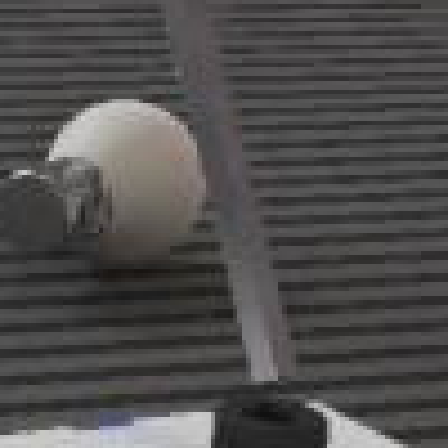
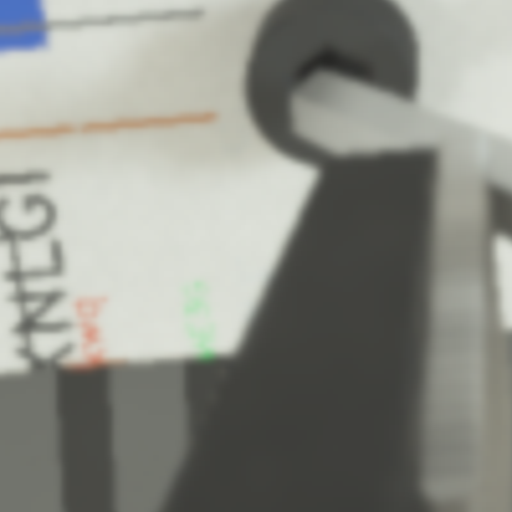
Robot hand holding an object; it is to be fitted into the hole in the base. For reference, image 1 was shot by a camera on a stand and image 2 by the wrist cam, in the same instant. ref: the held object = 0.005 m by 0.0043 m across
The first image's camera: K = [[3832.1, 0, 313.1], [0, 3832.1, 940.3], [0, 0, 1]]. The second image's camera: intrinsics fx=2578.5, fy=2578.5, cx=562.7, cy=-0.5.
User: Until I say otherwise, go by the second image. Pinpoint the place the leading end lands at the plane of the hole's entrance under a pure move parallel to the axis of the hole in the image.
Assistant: (328, 89)
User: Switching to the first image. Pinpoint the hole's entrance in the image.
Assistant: (272, 413)
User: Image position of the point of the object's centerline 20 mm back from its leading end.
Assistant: (227, 177)
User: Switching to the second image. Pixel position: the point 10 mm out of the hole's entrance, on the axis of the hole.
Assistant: (320, 142)
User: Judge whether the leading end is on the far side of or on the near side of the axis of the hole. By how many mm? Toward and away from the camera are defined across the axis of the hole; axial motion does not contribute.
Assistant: 0 mm
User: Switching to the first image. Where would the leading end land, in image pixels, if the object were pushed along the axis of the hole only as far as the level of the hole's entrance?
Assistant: (272, 413)
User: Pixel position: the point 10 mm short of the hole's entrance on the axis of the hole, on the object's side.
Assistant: (282, 314)
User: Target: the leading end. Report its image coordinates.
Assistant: (276, 378)
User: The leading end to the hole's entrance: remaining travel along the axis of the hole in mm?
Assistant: 4 mm
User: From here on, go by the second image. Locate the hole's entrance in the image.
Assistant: (330, 90)
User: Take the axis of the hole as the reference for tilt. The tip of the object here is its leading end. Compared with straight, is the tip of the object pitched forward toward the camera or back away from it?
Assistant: The tip is pitched back away from the camera.
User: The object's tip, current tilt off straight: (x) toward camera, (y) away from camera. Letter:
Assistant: y
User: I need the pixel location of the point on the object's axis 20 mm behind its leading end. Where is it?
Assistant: (389, 135)
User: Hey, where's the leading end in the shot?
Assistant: (324, 107)
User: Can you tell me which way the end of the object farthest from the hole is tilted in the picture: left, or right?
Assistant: Right
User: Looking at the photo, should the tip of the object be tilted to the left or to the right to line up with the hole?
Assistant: To the right.
